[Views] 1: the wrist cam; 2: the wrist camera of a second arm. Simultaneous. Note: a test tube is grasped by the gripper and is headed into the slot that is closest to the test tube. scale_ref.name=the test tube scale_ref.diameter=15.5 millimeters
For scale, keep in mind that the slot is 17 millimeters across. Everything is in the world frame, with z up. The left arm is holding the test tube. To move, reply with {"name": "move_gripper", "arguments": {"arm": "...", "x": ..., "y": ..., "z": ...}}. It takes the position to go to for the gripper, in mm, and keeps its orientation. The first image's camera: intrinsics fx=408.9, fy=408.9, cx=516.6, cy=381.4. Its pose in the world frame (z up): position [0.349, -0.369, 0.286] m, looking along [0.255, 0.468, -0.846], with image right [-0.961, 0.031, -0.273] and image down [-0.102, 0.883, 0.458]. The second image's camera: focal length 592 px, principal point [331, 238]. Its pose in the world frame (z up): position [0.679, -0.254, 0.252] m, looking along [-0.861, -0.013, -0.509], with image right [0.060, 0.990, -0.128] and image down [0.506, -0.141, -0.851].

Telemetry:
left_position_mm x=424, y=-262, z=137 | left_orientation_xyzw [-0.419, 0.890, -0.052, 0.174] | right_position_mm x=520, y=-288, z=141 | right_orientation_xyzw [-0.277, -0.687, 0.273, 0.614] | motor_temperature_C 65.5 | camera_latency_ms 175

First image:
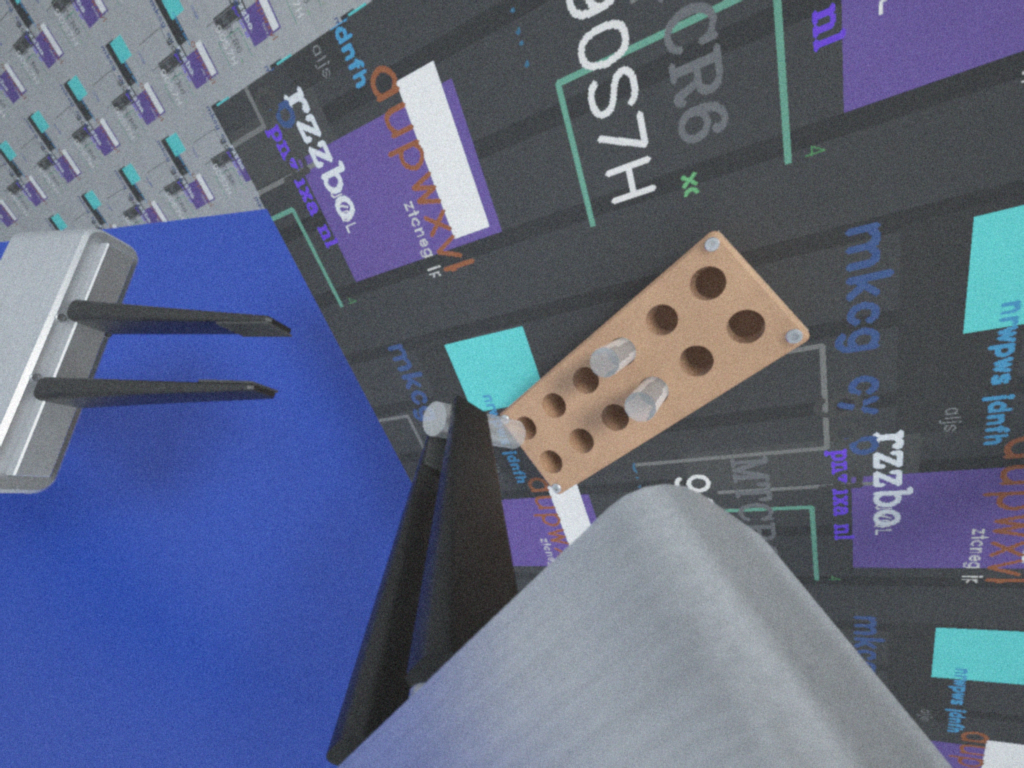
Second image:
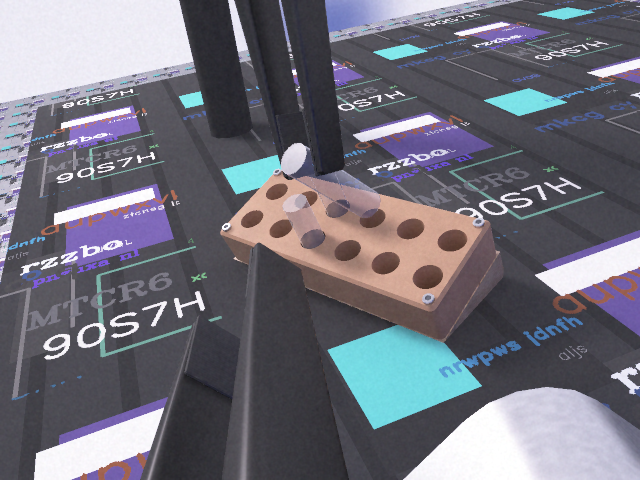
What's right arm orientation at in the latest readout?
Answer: [-0.277, -0.687, 0.273, 0.614]

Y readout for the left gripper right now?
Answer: -262 mm

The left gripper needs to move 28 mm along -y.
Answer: {"name": "move_gripper", "arguments": {"arm": "left", "x": 424, "y": -290, "z": 137}}
